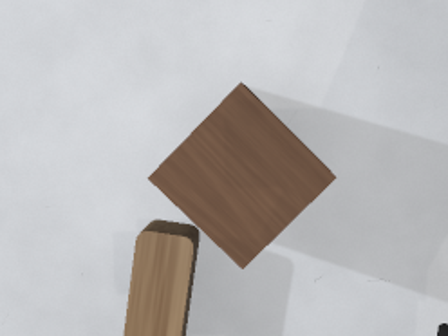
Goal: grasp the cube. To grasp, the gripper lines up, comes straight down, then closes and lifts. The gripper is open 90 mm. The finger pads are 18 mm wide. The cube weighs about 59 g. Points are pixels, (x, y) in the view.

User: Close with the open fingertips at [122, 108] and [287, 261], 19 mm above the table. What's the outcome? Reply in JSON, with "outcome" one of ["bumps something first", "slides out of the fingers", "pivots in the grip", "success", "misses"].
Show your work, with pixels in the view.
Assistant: Way in: clear.
The fingers overlap it by 27 mm from their tips.
Width at the pads: 46 mm
Once gripped, the pads press on it head-on.
Weight: about 59 g
Center of mass: [244, 168], 19 mm horizontally from the middle of where it's gripped
The pads can hold that.
Answer: {"outcome": "success"}
